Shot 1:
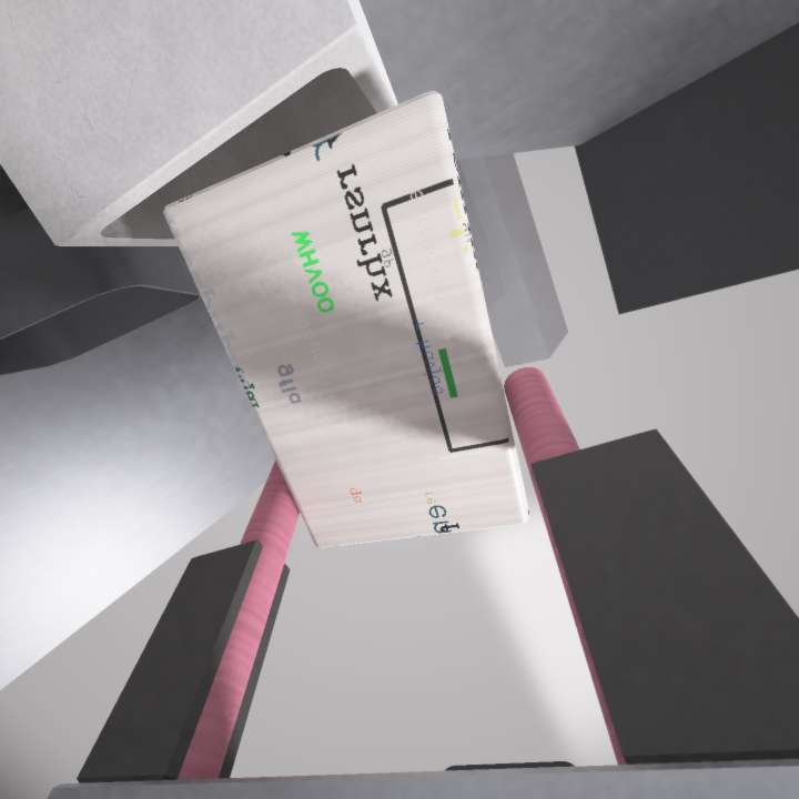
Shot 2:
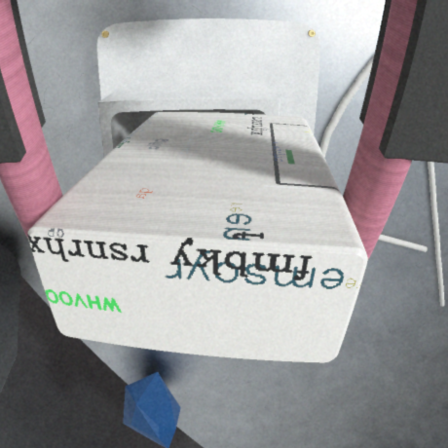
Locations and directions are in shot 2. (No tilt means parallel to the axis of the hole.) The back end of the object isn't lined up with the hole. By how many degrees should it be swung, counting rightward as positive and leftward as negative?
+8°
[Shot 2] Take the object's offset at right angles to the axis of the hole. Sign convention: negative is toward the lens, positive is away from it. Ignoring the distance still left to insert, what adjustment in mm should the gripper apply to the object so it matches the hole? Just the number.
1.6
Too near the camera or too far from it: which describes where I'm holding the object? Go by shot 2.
Too near the camera.
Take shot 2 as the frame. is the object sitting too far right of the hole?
yes
